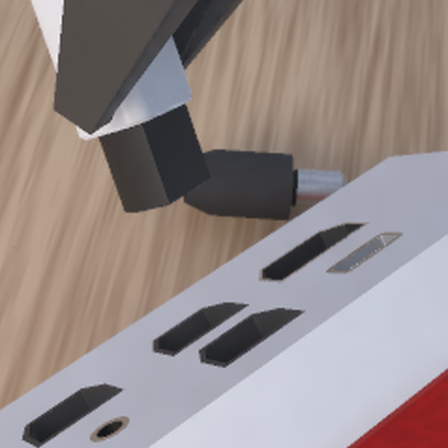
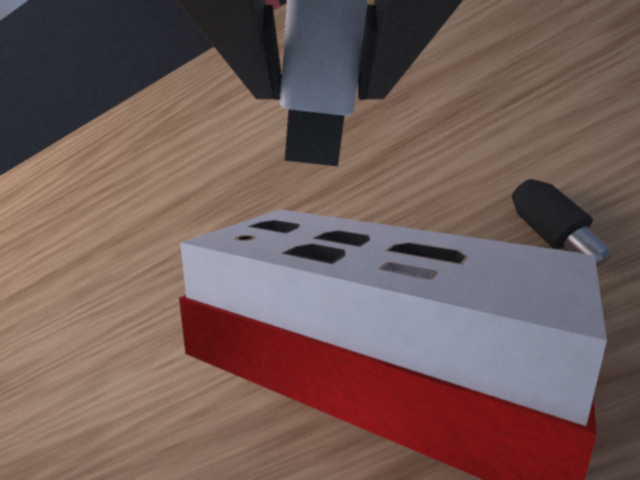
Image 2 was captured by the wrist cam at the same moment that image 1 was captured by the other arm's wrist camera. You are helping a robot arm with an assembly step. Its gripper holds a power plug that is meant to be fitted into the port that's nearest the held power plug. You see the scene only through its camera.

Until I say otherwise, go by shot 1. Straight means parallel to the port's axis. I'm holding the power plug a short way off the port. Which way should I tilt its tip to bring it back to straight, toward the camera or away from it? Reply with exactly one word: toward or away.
away
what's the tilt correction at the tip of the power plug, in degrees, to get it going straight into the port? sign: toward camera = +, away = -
-3°
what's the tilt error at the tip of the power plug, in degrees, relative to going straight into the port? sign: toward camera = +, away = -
+3°
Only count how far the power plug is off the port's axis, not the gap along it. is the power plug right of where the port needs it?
no
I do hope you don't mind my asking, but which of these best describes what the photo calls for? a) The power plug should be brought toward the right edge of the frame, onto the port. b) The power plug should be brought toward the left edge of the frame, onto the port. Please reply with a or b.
a
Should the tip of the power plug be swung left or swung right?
It should be swung right.
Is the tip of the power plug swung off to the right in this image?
No.
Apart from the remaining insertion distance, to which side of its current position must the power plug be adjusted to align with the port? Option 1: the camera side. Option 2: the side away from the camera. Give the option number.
2
